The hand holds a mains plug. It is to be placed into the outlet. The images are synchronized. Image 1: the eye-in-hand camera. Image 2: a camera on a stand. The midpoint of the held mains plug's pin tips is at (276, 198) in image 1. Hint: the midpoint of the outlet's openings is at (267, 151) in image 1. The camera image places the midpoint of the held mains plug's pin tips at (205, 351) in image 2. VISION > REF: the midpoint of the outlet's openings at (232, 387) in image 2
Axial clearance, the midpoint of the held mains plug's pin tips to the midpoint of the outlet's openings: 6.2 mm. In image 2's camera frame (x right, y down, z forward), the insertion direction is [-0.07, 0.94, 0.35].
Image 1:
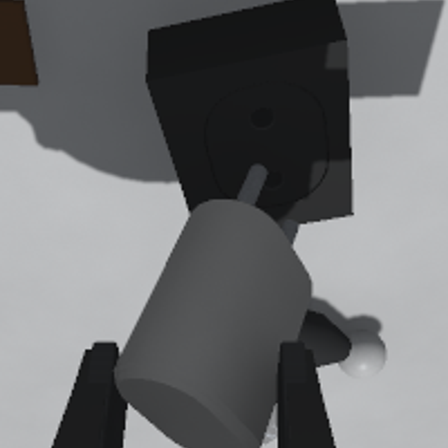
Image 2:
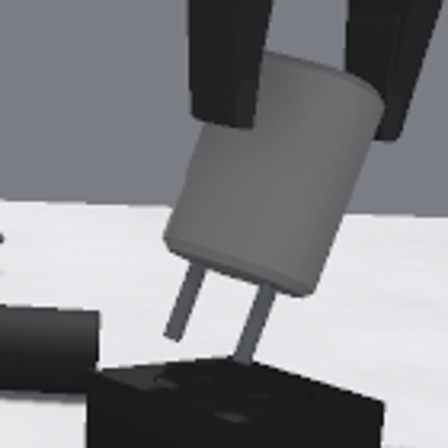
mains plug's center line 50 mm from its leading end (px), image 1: (211, 357)
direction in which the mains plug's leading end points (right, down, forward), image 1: [0.32, -0.82, 0.48]
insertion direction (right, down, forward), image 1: [-0.05, -0.82, 0.57]
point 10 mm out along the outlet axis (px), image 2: (236, 343)
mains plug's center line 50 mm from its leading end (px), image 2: (283, 142)
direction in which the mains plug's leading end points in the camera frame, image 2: [-0.35, 0.93, 0.09]
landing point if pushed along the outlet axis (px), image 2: (203, 378)
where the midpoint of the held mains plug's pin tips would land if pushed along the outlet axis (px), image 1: (274, 182)

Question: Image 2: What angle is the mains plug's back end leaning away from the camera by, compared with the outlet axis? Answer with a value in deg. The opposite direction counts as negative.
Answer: +15

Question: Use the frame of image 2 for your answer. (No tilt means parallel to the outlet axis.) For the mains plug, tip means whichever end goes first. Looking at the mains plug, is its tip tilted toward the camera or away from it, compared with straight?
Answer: toward

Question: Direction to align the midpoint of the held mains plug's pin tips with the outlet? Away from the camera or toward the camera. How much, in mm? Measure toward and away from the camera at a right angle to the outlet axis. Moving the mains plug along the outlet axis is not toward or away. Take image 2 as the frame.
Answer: toward, 7.5 mm

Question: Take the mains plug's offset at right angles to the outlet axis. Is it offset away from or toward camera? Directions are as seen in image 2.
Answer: Away

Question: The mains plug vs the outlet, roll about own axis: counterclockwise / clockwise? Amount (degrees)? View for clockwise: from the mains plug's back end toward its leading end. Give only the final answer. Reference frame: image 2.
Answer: counterclockwise, 20 deg

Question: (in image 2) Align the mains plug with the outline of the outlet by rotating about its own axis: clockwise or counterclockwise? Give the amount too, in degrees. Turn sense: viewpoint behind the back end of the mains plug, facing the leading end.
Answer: clockwise, 20 deg

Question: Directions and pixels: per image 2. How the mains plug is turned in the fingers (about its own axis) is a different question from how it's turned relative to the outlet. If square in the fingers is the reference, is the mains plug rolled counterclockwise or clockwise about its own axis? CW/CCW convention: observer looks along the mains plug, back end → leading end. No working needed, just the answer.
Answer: counterclockwise

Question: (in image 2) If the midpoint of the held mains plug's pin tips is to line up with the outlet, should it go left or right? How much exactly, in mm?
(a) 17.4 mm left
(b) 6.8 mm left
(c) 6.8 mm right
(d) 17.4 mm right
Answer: c

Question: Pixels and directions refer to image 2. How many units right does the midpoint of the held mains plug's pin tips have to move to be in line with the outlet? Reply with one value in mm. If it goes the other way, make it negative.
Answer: +6.8
